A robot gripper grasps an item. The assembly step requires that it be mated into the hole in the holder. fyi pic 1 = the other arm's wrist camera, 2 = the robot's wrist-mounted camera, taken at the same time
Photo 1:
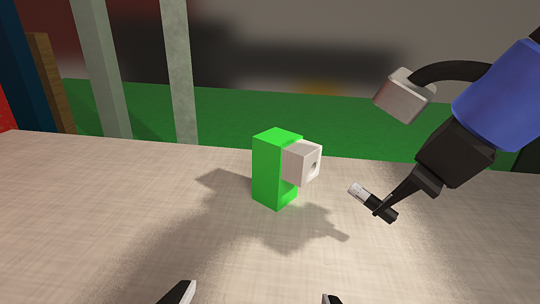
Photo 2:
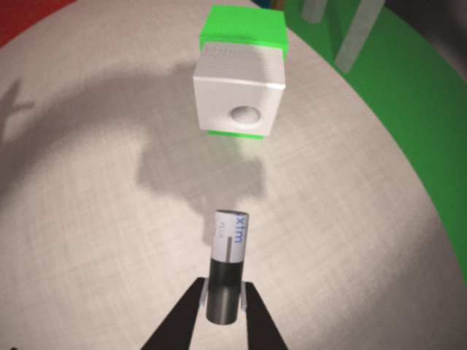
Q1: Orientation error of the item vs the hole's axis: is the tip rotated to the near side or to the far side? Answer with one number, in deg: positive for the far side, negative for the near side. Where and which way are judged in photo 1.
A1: -11
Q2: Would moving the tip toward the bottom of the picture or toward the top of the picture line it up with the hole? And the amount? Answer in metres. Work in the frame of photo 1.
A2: up, 0.0030 m
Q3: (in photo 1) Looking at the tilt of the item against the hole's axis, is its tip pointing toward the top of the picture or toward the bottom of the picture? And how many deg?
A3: up, 16°
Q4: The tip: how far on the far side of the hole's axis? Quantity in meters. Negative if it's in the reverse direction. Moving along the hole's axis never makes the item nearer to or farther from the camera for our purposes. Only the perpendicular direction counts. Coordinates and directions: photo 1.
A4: -0.0004
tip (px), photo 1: (351, 186)
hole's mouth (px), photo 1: (314, 168)
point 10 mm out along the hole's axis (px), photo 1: (321, 171)
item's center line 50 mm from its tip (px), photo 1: (394, 219)
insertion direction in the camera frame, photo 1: [-0.78, -0.31, 0.55]
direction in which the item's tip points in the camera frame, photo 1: [-0.72, -0.58, 0.37]
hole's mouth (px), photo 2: (245, 118)
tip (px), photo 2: (232, 211)
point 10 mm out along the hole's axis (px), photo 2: (244, 135)
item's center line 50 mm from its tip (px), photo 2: (221, 317)
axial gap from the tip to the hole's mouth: 0.0460 m
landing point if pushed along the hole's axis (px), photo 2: (241, 120)
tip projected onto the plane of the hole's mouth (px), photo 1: (312, 171)
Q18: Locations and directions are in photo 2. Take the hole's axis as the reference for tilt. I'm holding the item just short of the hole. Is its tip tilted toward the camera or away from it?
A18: Toward the camera.
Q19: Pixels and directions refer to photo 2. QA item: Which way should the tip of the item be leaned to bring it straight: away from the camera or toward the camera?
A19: The tip should be leaned 19° away from the camera.
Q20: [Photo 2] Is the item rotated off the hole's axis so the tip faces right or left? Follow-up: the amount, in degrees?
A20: 0°
